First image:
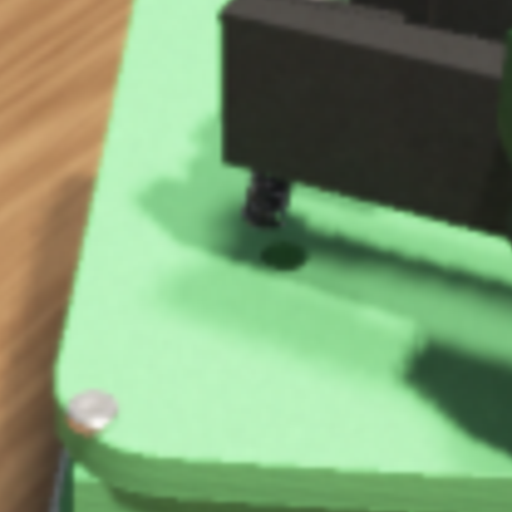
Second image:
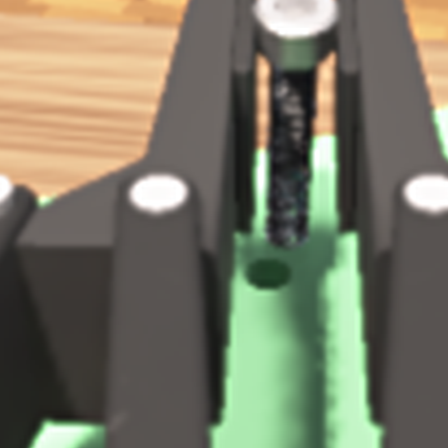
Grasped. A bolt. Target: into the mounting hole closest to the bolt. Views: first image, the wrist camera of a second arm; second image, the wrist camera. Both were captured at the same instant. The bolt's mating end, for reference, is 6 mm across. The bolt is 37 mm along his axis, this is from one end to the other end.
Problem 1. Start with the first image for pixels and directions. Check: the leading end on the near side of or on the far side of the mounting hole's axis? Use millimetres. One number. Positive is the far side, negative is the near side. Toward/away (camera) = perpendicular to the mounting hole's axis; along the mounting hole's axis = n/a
3.8

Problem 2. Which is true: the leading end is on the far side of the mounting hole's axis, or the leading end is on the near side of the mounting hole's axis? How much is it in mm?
Far side, 3.8 mm

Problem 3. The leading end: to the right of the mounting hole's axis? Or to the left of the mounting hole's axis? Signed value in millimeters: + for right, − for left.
-3.0

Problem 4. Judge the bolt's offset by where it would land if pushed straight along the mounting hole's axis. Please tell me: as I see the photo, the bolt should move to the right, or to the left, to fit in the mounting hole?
To the right
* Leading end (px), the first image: [263, 217]
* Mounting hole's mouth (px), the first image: [284, 256]
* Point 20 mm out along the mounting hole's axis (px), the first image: [291, 124]
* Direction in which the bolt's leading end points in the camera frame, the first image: [-0.09, 0.84, 0.54]
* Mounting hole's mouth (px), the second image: [267, 274]
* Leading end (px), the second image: [286, 233]
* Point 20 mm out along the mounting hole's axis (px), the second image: [265, 146]
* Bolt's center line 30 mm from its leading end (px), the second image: [294, 52]
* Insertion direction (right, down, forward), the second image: [0.00, 0.88, 0.47]
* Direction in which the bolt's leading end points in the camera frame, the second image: [-0.04, 0.81, 0.59]
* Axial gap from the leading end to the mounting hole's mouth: 3.2 mm
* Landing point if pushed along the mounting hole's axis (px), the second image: [286, 253]
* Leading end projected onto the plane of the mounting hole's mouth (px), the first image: [262, 238]

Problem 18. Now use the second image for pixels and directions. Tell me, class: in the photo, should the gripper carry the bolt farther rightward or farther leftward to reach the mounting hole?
It should carry it farther leftward.
